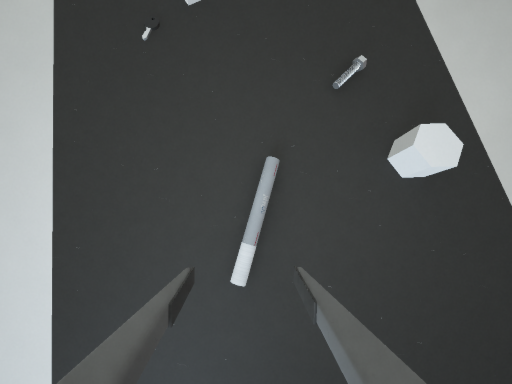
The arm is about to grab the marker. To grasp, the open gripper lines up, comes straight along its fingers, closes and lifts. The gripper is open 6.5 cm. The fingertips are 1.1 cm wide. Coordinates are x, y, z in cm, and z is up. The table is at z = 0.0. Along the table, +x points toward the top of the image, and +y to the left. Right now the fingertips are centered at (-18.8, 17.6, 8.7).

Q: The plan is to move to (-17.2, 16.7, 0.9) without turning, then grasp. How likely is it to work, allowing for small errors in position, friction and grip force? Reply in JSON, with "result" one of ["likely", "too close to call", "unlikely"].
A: {"result": "too close to call"}
